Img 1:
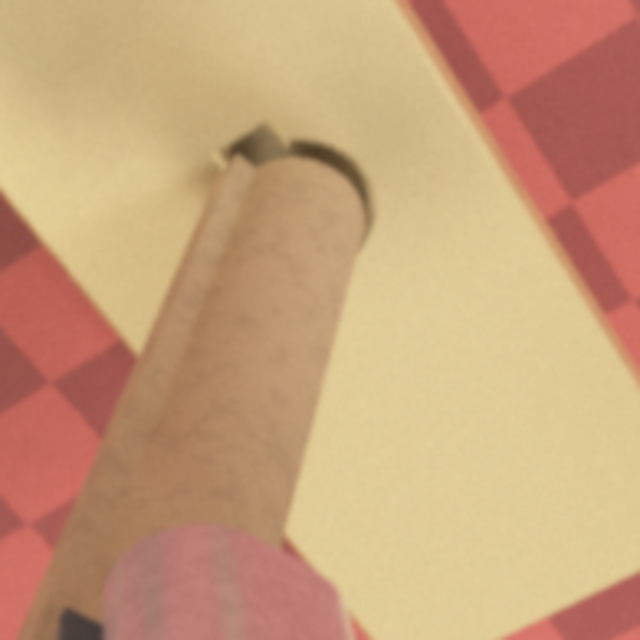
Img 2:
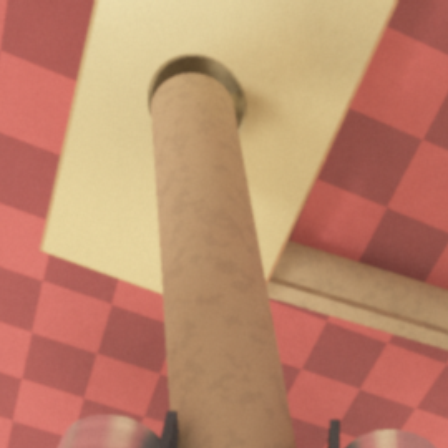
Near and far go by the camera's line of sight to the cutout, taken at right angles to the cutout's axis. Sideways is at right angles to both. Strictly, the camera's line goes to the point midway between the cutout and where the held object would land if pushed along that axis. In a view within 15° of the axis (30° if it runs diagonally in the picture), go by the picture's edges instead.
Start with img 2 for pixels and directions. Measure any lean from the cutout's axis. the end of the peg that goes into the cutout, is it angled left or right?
left
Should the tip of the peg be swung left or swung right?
It should be swung right.
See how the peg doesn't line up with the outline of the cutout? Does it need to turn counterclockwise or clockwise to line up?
clockwise
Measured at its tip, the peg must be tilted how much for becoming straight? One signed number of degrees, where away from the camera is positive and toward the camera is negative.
+5°
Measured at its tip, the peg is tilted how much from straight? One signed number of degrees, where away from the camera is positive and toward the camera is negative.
-5°
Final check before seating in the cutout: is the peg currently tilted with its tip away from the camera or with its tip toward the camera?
It is tilted with its tip 5° toward the camera.
